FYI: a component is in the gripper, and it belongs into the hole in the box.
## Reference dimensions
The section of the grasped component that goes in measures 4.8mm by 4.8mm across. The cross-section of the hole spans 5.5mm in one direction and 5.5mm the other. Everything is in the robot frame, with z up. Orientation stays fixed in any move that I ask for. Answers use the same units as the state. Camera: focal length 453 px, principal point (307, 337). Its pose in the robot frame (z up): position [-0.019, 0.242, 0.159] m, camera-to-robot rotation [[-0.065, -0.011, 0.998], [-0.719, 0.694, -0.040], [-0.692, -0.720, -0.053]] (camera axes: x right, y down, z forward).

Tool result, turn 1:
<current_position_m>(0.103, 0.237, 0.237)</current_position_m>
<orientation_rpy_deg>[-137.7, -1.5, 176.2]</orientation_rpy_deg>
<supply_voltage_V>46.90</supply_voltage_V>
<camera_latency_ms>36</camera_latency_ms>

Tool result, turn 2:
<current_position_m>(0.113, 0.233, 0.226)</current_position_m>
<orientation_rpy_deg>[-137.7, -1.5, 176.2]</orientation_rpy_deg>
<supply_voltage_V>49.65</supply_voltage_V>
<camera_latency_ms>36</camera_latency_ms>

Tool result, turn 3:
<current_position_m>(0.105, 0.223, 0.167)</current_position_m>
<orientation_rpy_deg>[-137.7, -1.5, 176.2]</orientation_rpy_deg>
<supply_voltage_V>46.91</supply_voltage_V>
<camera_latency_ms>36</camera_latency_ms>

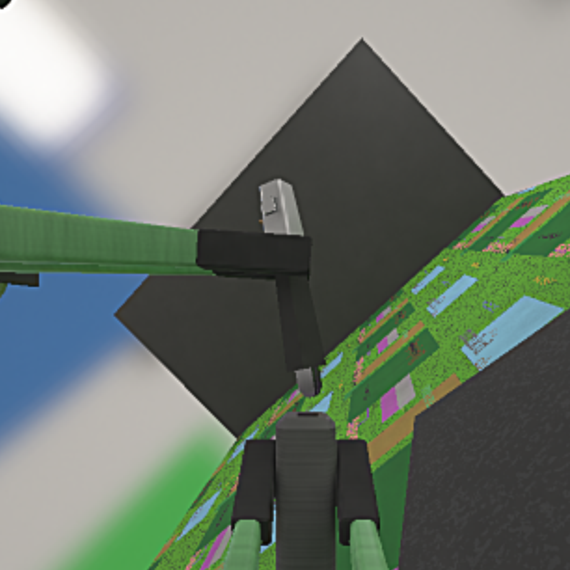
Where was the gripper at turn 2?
(0.113, 0.233, 0.226)
